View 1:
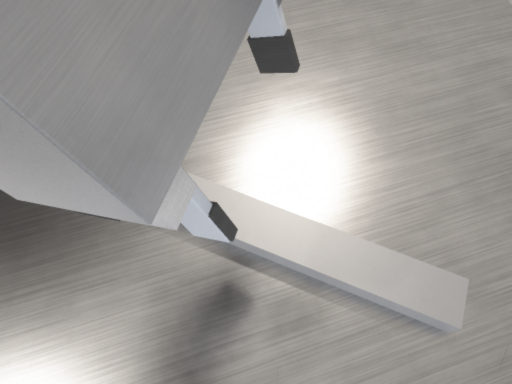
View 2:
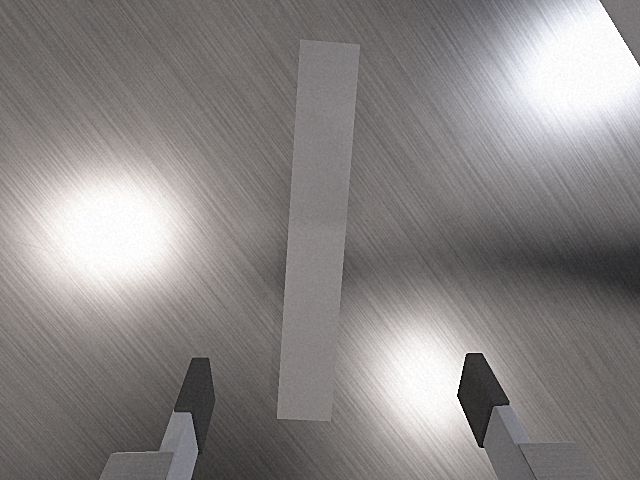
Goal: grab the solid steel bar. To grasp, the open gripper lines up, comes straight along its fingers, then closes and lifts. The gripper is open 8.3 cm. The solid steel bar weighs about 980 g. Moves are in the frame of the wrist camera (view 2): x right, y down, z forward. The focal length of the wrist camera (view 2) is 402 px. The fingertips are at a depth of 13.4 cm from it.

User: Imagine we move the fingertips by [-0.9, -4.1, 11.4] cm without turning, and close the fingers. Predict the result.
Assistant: It's held firmly, and lifts cleanly.

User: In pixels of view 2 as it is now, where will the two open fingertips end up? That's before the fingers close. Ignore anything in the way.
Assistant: [247, 247] and [381, 246]

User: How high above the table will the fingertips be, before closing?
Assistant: 0.5 cm

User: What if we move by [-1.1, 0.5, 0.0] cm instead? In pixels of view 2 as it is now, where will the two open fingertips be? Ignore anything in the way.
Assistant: [180, 392] and [429, 388]

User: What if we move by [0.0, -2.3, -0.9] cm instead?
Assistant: [204, 314] and [470, 310]

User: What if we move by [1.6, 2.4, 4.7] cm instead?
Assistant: [276, 396] and [460, 392]

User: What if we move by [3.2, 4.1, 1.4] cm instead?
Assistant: [311, 479] and [534, 473]

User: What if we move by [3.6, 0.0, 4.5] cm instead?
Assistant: [320, 343] and [504, 340]

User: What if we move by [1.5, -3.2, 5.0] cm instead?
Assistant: [274, 270] and [454, 268]

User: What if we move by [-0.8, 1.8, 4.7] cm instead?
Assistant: [223, 382] and [406, 379]
